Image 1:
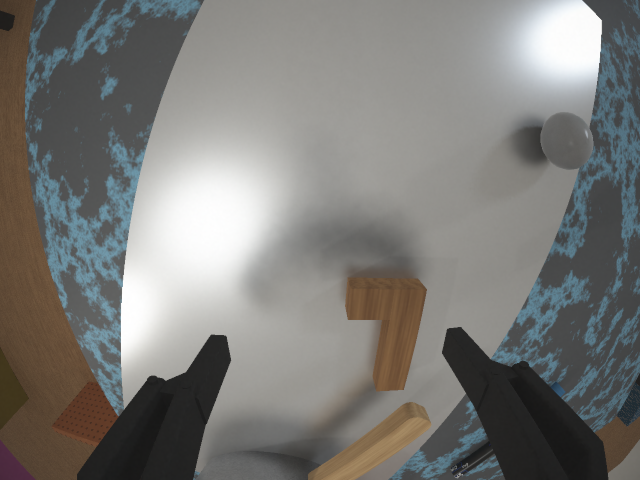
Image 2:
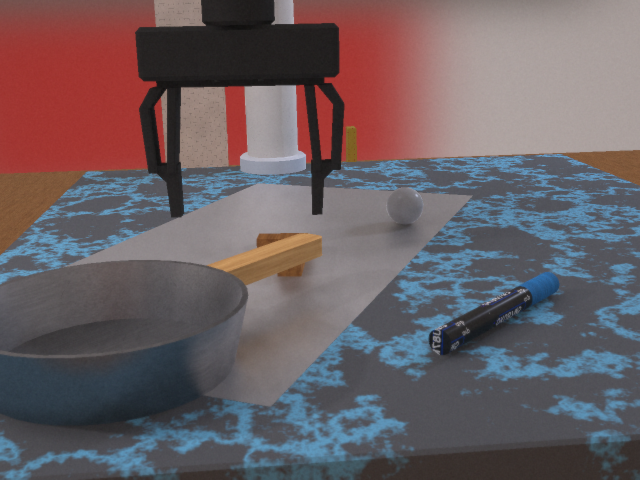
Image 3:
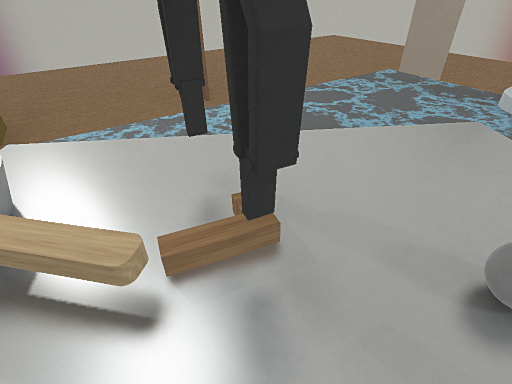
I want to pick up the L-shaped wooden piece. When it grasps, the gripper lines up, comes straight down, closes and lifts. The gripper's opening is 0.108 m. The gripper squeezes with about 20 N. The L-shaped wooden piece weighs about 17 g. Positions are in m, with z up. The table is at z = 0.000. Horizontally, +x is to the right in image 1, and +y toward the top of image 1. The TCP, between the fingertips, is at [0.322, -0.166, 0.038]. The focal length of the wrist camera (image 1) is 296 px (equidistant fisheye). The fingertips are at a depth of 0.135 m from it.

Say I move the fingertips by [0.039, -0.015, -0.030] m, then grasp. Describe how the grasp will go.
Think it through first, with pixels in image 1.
Open fingertips: [309, 342] and [475, 329]
Their height above the table: 0.009 m
Way in: clear.
The fingers overlap it by 0.007 m from their tips.
Width at the pads: 0.018 m
Once gripped, the pads press on it head-on.
Weight: about 17 g
Center of mass: [390, 329], 0.008 m horizontally from the middle of where it's gripped
The pads can hold that.
Answer: It's held firmly, and lifts cleanly.
